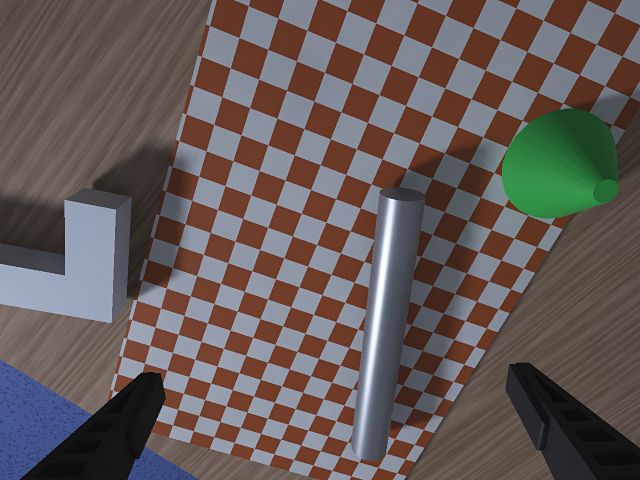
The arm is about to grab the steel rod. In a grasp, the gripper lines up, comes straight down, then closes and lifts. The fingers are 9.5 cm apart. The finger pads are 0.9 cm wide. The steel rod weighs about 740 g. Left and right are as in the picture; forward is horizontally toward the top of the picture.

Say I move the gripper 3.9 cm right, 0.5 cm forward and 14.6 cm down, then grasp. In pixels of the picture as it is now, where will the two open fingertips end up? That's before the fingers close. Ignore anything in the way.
(313, 203) and (483, 197)

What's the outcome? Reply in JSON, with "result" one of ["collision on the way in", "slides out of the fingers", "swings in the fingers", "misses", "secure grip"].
{"result": "swings in the fingers"}

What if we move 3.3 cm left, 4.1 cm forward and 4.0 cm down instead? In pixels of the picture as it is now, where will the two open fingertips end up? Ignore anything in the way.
(85, 201) and (379, 191)

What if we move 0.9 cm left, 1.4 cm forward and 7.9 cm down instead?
(197, 232) and (423, 225)

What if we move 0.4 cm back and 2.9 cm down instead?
(191, 336) and (474, 328)

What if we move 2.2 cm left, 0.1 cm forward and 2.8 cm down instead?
(123, 325) and (408, 318)

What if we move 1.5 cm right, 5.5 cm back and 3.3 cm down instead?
(247, 441) and (493, 436)

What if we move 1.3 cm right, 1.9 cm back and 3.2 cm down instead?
(234, 367) and (502, 360)

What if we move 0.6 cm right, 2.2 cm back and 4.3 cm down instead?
(223, 355) and (473, 348)
